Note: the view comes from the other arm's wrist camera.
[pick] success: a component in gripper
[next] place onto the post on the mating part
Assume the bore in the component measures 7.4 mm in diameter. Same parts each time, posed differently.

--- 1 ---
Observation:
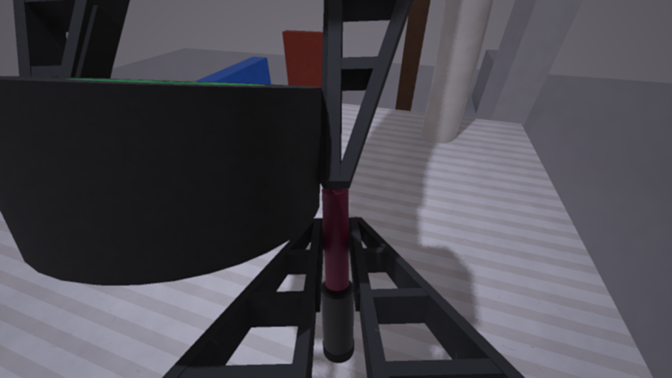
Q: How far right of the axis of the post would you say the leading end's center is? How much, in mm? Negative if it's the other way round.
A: -27.4
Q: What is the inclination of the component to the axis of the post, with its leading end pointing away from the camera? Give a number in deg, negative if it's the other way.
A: 3
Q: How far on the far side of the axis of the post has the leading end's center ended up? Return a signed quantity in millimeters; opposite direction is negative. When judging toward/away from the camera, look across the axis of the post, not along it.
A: -18.6
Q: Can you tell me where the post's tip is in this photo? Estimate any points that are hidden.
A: x=335, y=185
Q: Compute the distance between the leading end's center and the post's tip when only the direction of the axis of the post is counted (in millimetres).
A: 5.3

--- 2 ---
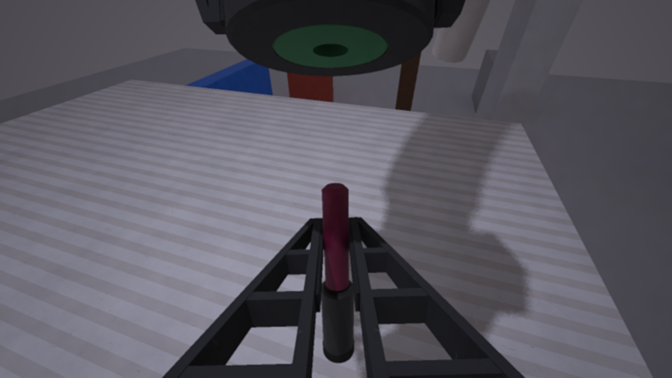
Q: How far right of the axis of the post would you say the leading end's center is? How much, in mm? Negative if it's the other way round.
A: -0.3
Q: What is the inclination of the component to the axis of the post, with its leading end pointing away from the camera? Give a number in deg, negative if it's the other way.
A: -11
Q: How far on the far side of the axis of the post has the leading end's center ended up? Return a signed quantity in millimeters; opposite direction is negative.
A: -3.6
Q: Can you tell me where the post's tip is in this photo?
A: x=335, y=185
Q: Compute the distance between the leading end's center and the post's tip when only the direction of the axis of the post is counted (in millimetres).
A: 31.3
